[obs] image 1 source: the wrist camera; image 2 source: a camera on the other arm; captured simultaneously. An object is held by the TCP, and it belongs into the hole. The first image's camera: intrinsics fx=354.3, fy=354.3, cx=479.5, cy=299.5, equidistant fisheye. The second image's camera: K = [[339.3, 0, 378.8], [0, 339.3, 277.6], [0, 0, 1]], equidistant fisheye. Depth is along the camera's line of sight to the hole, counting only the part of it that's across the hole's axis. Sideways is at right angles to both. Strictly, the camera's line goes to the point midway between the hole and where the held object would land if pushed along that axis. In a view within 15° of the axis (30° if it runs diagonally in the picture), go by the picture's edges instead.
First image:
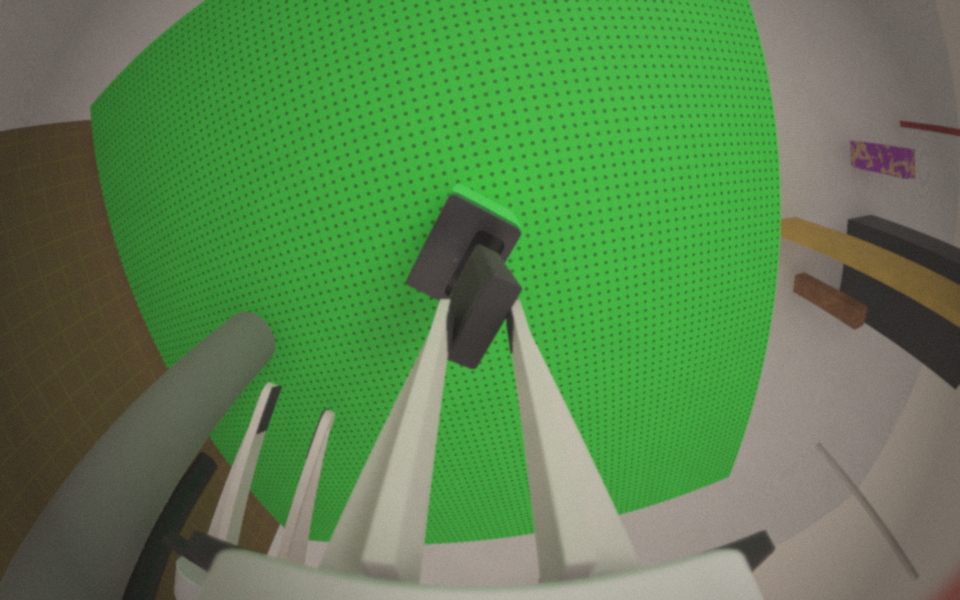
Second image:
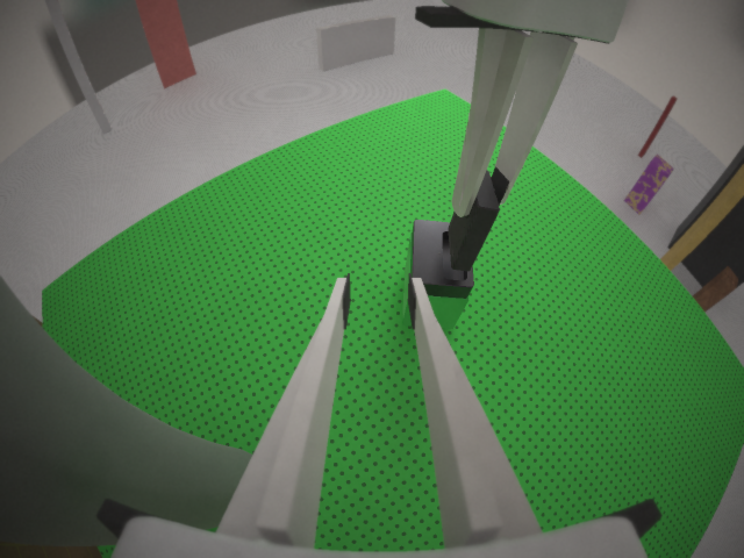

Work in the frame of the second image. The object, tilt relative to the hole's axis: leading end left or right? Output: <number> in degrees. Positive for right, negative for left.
-2.1
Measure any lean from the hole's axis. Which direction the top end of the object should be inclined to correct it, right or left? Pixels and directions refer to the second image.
It should be inclined to the left.
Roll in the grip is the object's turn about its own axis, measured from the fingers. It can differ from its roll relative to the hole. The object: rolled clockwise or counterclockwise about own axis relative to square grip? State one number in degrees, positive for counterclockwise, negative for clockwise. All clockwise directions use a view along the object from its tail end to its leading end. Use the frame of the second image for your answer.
-28.0
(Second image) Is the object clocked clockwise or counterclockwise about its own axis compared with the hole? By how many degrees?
0.4° counterclockwise
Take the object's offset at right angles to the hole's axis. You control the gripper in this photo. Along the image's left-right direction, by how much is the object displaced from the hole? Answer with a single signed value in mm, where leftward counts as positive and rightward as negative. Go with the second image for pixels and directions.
-1 mm
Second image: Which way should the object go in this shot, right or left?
It should go left.
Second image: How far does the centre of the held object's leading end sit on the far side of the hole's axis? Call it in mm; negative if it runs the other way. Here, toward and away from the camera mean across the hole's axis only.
-3
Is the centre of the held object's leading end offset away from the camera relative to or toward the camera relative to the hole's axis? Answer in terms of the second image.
toward
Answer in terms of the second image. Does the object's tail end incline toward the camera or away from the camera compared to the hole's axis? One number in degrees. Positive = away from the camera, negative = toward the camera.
6.1
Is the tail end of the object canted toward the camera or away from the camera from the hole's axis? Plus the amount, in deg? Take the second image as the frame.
6.1° away
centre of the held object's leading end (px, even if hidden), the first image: (471,281)
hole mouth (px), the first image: (473,269)
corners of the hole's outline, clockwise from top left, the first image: (478,227), (507,243), (469,307), (442,294)
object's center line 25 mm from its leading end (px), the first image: (475,295)
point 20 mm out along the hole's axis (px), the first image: (473,280)
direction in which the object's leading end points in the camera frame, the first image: [-0.11, -0.34, 0.94]
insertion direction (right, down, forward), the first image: [0.00, -0.38, 0.92]
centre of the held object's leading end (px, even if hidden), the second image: (458,249)
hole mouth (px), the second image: (454,254)
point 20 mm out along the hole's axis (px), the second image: (459,239)
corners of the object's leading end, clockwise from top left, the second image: (448,228), (464,231), (469,271), (452,269)
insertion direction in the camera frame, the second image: [-0.03, 0.52, 0.85]
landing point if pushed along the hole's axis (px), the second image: (455,258)
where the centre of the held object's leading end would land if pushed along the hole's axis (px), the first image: (471,274)
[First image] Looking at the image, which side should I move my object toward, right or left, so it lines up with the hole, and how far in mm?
Right, 1 mm
